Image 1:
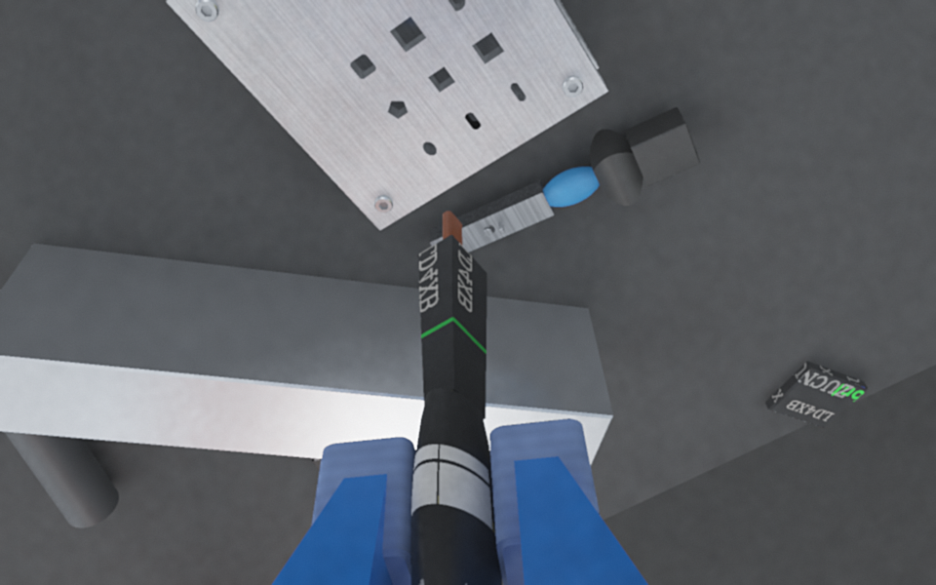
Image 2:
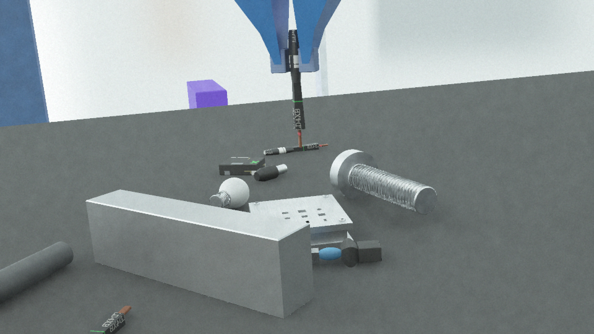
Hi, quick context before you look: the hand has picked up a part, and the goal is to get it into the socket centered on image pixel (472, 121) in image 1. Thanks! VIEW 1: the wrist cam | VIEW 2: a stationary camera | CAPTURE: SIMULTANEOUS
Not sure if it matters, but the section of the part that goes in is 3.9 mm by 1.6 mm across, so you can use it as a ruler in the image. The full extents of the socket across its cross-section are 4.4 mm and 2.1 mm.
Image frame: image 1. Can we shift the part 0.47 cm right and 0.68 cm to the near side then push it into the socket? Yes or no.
No. That move goes the wrong way. Move the part 0.47 cm right and 0.68 cm to the far side. Then slide it straight in.
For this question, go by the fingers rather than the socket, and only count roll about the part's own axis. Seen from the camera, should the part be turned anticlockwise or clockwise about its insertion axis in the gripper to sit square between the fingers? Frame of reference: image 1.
Clockwise
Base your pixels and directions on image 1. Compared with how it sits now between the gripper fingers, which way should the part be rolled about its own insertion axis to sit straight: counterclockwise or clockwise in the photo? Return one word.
clockwise
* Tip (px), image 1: (452, 219)
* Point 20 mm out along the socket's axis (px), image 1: (476, 169)
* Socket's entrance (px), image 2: (307, 221)
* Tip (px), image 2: (300, 146)
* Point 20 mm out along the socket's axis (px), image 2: (305, 191)
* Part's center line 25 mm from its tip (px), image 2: (297, 107)
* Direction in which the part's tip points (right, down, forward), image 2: [0.06, 0.97, 0.23]
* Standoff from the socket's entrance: 4.71 cm
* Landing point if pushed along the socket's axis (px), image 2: (304, 217)
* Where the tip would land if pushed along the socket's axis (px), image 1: (449, 92)
